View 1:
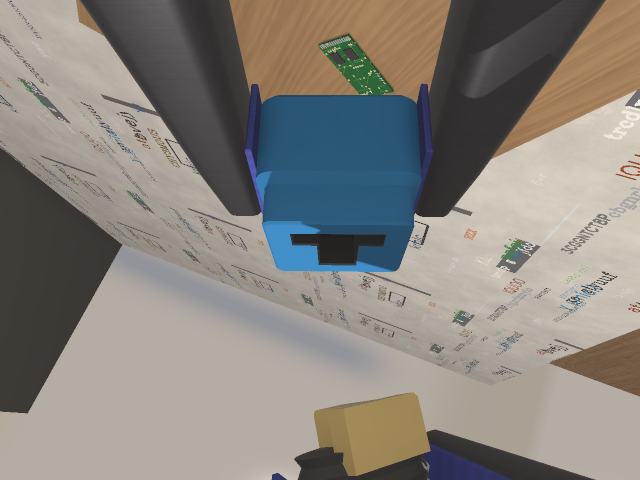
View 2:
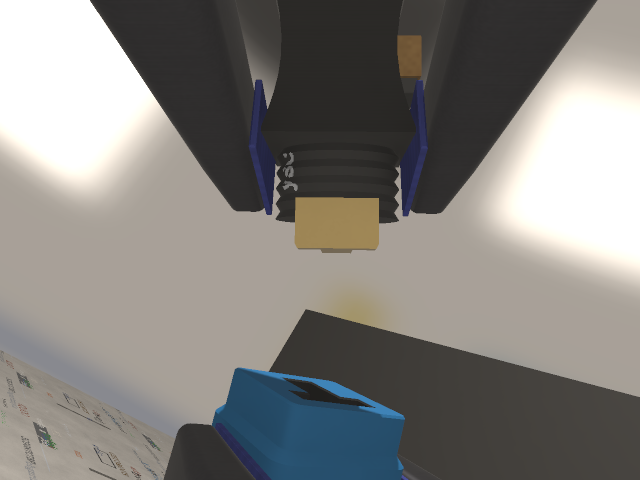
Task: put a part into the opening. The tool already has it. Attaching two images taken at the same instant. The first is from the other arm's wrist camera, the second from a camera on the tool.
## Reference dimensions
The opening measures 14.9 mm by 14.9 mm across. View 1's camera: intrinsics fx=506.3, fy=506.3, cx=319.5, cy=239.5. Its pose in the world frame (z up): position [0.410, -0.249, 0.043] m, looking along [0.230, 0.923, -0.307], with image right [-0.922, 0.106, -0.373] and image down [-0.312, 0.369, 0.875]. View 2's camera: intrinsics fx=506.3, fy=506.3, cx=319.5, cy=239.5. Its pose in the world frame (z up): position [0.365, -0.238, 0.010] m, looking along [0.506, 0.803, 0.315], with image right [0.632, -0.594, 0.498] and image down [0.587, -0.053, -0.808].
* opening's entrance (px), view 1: [337, 251]
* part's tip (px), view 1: [352, 403]
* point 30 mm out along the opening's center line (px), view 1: [336, 434]
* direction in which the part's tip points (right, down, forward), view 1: [-0.19, -0.94, 0.28]
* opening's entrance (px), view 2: [317, 390]
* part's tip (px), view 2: [336, 250]
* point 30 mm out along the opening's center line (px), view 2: [355, 230]
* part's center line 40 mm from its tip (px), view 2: [339, 42]
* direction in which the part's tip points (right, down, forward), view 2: [-0.02, 1.00, -0.08]
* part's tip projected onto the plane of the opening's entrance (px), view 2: [302, 387]
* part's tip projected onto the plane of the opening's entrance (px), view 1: [352, 252]

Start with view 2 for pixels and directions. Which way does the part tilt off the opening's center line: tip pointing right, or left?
right

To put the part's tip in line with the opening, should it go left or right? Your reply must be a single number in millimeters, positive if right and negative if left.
3

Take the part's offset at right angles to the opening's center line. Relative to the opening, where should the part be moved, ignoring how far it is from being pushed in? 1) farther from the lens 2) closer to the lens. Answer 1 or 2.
1

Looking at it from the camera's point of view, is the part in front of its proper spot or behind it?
front

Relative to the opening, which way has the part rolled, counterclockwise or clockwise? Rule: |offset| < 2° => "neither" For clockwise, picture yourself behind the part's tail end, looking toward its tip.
clockwise

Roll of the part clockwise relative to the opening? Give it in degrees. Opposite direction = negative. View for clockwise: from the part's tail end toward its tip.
35

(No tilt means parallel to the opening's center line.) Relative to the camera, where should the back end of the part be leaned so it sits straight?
Away from the camera

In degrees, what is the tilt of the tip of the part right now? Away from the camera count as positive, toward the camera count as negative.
+2°

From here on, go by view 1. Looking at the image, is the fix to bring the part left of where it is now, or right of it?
The fix is to bring it left.
